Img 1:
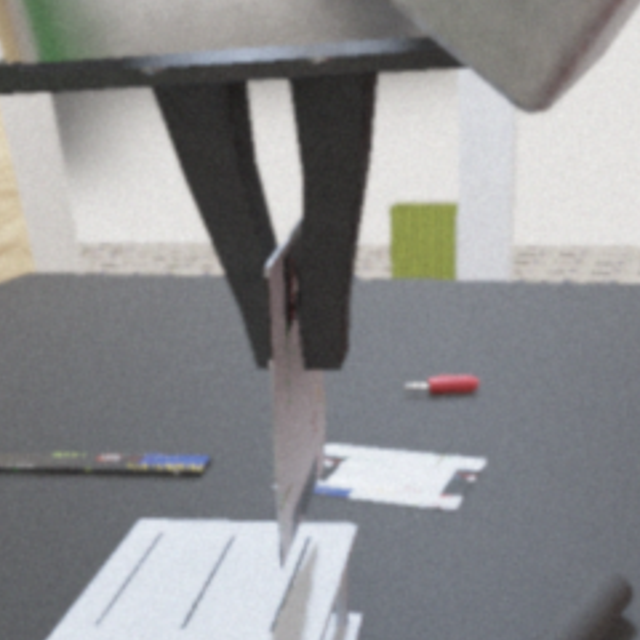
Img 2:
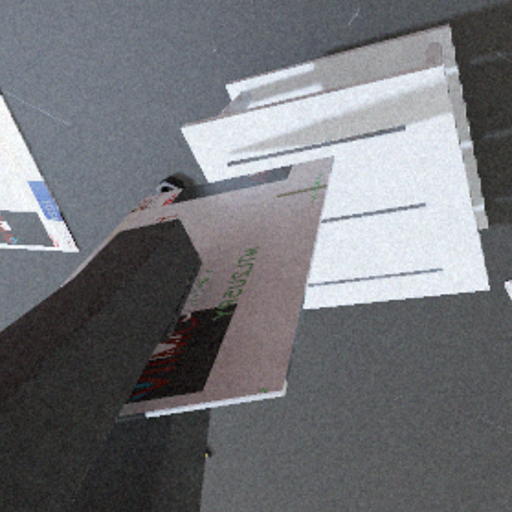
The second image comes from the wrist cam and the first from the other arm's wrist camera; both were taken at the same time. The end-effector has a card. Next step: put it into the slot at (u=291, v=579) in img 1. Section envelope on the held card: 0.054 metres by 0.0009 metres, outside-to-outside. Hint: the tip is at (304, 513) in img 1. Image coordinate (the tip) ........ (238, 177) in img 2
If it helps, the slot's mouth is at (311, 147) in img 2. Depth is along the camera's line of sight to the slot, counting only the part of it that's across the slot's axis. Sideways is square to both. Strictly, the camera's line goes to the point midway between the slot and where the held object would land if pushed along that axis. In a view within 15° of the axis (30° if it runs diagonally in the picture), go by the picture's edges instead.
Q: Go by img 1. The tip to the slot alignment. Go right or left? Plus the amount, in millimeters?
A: left, 5.5 mm
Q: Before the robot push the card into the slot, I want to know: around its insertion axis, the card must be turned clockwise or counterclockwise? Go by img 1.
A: Counterclockwise
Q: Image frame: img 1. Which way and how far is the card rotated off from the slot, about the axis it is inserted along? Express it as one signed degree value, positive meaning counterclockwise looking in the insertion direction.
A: -3°
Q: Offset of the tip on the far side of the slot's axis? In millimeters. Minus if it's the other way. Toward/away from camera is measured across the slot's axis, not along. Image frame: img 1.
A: +17.1
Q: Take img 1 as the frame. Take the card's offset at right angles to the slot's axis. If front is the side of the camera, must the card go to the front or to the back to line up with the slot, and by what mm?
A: To the front, 17.1 mm.
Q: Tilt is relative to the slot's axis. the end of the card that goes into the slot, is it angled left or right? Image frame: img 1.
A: left
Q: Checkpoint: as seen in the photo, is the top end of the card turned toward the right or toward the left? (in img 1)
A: right
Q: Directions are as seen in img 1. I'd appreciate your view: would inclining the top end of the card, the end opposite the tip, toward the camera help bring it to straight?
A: No
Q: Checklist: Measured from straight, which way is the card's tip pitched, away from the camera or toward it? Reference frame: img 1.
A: The tip is pitched 11° away from the camera.
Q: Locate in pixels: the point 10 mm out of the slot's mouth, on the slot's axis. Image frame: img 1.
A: (288, 549)
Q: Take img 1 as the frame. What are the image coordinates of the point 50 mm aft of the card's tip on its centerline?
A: (300, 361)
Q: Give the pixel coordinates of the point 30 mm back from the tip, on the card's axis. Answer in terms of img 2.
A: (206, 228)
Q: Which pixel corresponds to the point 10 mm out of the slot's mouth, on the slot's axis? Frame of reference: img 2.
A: (302, 164)
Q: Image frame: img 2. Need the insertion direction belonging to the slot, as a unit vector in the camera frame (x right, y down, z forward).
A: [0.17, -0.61, 0.78]
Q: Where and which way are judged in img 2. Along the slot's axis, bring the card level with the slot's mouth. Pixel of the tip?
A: (253, 155)
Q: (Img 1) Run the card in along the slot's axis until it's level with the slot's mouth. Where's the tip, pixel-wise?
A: (307, 550)
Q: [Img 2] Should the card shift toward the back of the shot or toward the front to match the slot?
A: Toward the front
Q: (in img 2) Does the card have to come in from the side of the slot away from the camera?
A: Yes
